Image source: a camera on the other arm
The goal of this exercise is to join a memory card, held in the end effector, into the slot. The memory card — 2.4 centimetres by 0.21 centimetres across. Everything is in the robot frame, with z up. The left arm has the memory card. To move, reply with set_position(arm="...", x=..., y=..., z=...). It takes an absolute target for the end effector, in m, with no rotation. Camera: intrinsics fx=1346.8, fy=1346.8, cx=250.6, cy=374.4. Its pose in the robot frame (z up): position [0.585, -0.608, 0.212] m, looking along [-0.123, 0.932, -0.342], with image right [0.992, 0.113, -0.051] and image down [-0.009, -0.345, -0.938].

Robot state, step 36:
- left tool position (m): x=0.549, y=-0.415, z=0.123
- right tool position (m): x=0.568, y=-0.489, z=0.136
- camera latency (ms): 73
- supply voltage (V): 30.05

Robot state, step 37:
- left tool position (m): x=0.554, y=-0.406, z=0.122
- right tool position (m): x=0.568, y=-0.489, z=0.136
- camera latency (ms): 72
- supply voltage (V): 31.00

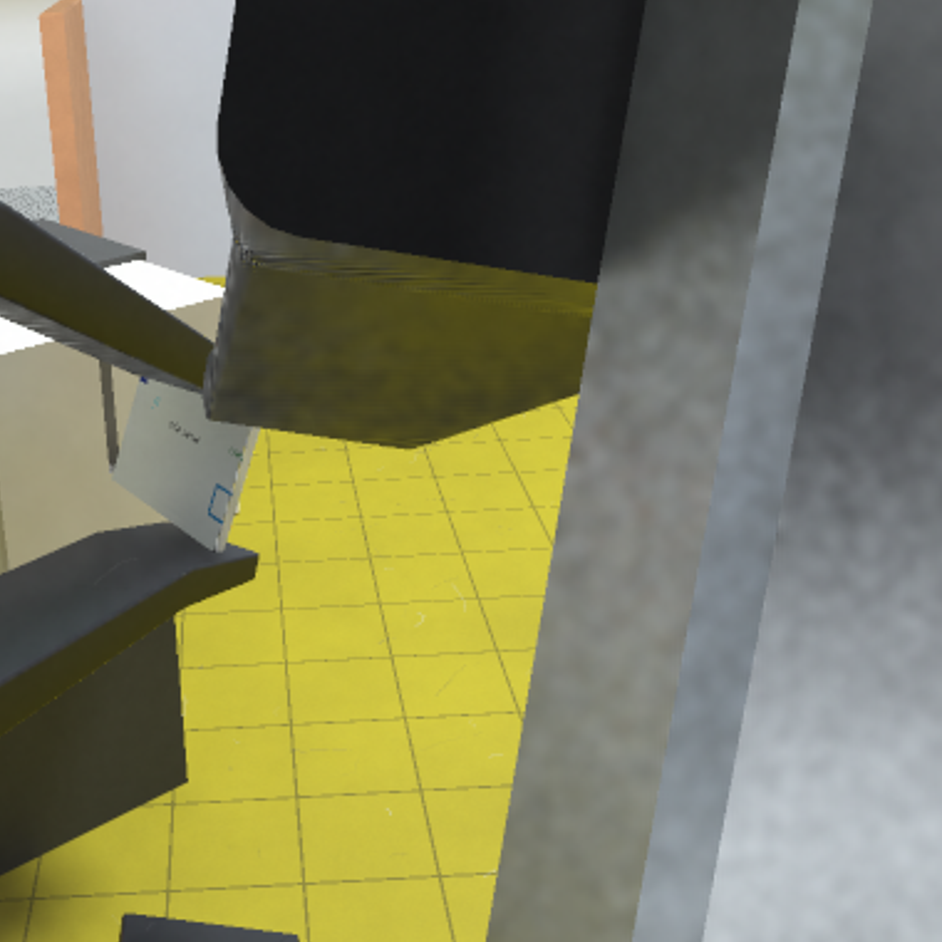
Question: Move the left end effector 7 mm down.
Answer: set_position(arm="left", x=0.554, y=-0.406, z=0.115)
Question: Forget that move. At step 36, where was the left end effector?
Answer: x=0.549, y=-0.415, z=0.123
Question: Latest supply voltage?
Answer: 31.00 V
